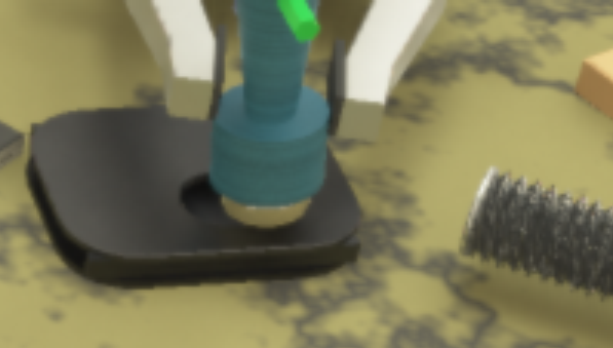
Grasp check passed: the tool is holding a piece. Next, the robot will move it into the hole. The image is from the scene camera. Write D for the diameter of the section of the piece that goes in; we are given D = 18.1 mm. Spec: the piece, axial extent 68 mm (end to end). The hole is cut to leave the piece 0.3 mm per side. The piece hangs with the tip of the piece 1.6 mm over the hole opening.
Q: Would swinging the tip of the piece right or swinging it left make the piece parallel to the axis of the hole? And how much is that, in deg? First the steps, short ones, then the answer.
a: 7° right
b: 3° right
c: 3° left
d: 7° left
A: Tip at (265, 202)
30 mm back along its center line: (272, 79)
If it were straight, that would be at (291, 81)
The difference has a component of 19.1 px left
At about 4.95 px/mm, that's 19.1 / 4.95 = 3.9 mm
Its top leans asin(3.9 / 30) = 7° that way, so its tip points right
=> d
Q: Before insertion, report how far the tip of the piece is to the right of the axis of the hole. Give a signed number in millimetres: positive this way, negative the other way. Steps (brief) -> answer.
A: Tip at (265, 202), hole at (224, 199)
Gap along the axis ≈ 1.6 mm
Pushed straight in, it lands at (263, 209)
Its miss has a component of 40.6 px right
Scale that way ≈ 4.78 px/mm
Offset = 40.6 / 4.78 = 8.5 mm
=> 8.5
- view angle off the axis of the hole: 56°
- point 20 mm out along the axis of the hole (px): (241, 119)
